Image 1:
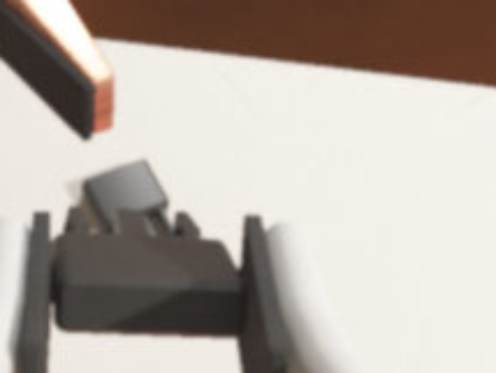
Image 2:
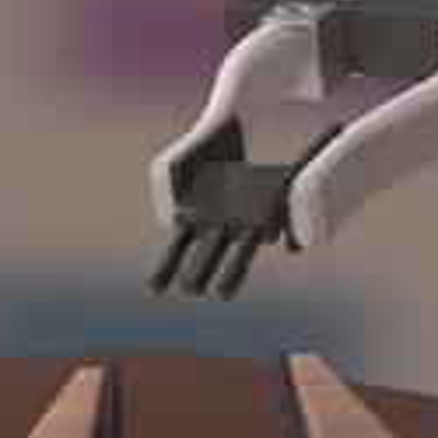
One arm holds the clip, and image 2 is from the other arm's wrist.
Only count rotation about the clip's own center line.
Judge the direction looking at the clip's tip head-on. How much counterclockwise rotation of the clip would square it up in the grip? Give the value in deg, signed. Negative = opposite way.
-3
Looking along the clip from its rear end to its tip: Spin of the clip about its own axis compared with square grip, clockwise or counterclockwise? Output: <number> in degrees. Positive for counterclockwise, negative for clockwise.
-3
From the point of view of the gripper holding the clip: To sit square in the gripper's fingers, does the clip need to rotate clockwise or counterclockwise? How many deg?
Counterclockwise, 3°
